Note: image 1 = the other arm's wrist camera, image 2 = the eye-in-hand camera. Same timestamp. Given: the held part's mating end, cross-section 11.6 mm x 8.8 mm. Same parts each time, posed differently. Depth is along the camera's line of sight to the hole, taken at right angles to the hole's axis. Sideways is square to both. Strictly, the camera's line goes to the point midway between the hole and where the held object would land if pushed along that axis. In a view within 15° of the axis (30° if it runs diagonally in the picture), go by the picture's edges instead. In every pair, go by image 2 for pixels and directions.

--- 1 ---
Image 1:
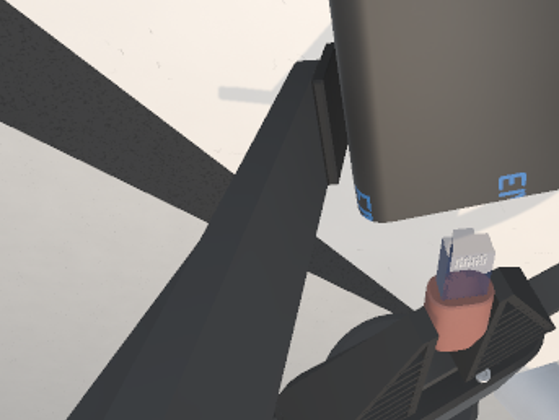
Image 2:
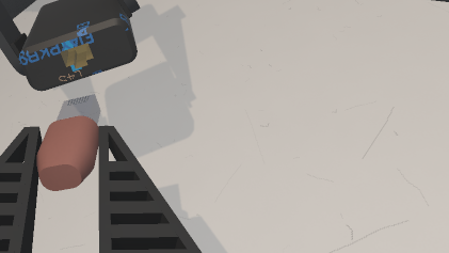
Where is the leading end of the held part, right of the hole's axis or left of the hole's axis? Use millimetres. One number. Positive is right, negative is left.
3.7
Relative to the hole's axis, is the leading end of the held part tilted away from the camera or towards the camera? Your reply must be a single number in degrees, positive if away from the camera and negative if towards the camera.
-4
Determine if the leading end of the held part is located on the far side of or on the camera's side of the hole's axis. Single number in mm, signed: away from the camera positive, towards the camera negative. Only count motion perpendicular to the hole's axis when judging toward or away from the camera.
6.5
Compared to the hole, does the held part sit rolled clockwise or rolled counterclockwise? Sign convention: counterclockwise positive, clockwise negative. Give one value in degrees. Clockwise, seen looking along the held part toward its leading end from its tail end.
-1
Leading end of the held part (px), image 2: (82, 105)

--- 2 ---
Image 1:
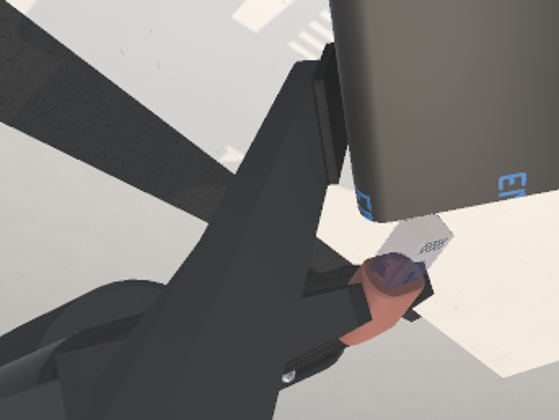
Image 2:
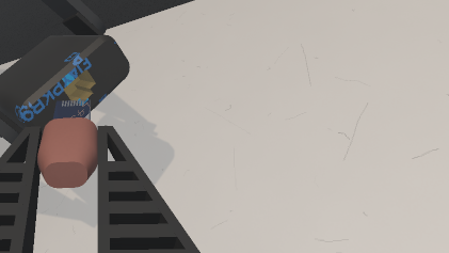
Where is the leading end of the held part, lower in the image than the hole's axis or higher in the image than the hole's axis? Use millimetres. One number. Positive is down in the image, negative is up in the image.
8.2
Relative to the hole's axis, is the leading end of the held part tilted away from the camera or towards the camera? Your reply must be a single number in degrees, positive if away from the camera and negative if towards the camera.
20
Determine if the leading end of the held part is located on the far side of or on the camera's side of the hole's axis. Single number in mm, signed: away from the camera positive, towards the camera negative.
-5.2
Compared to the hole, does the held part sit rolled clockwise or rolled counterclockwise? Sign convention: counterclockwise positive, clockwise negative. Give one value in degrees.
-29
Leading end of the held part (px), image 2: (73, 108)

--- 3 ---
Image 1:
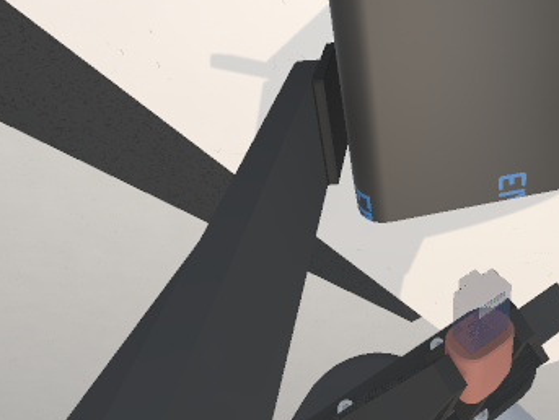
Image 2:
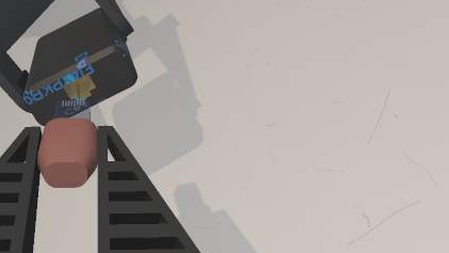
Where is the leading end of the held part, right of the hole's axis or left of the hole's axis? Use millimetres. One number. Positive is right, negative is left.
-2.3
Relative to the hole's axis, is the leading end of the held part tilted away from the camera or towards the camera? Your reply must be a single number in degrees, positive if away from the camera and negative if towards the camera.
0
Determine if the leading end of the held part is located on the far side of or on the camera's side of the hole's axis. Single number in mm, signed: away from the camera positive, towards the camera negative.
-5.7
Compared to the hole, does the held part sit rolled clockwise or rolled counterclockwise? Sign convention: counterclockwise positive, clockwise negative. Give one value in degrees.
-26
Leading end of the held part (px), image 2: (73, 108)

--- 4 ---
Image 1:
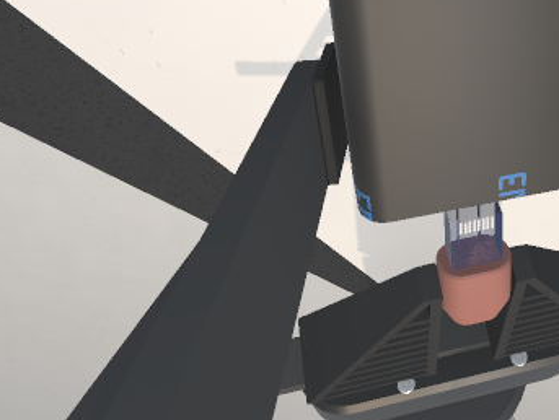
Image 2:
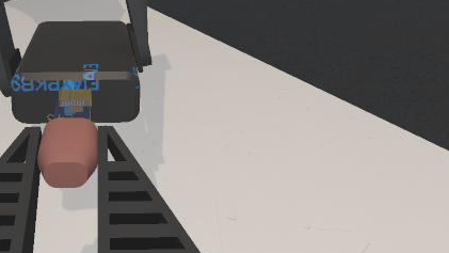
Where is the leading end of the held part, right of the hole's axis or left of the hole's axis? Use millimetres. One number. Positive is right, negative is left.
0.0
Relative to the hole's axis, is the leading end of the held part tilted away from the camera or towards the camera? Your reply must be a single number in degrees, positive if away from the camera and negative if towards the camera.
0
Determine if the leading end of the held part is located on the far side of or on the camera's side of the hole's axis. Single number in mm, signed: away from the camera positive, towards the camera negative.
0.0
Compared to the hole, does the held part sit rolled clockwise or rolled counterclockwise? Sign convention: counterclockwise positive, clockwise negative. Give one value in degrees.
0
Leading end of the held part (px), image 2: (73, 108)

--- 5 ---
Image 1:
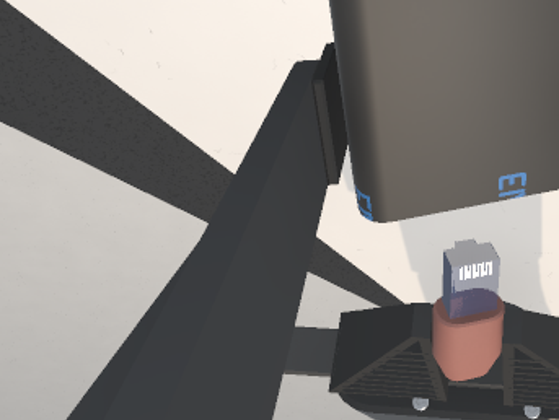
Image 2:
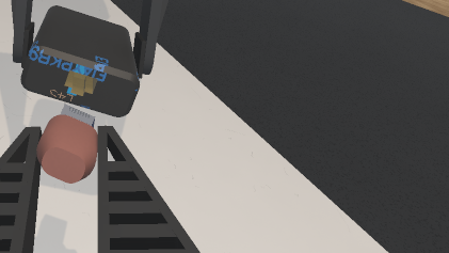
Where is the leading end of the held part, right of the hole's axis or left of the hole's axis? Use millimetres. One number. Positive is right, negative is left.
-0.4
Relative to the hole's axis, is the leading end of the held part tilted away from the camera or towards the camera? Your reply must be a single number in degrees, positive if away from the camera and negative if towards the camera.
11
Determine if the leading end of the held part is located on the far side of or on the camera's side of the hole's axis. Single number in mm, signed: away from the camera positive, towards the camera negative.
1.8
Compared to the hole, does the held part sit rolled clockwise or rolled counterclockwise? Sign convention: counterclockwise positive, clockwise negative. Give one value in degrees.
-4
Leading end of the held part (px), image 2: (76, 118)
